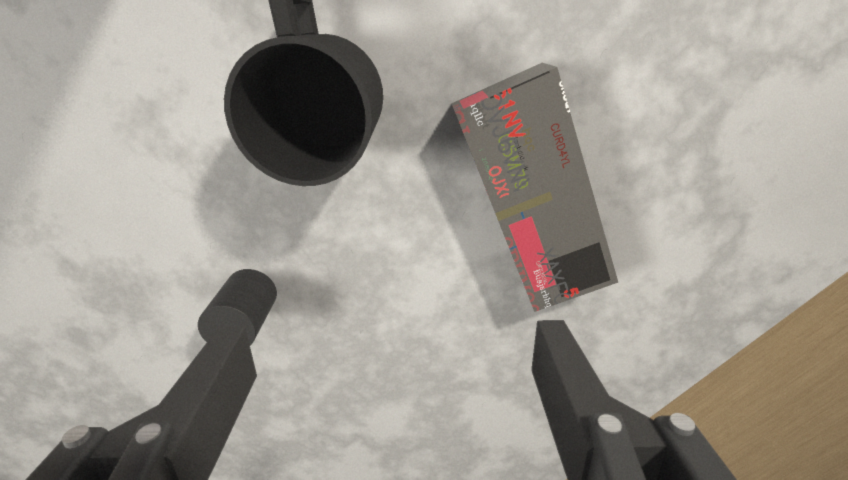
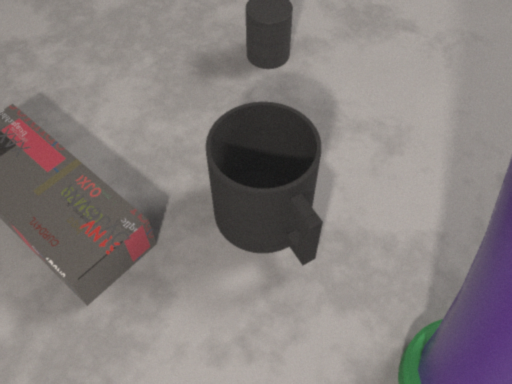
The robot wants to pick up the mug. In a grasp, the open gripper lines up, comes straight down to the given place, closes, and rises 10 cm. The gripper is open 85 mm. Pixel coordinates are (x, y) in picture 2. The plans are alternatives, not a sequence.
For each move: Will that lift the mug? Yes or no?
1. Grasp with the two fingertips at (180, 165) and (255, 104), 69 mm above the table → No
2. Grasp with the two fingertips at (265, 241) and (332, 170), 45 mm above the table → Yes
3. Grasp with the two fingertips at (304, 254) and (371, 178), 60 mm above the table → Yes
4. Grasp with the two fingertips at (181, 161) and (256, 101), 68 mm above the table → No
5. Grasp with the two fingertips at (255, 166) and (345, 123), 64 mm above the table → Yes
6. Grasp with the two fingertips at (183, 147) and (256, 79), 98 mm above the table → No
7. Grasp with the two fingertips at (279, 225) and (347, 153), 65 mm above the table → Yes
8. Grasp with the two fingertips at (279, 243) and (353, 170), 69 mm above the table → Yes
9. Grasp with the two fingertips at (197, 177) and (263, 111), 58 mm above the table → No
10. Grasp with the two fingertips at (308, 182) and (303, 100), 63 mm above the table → No
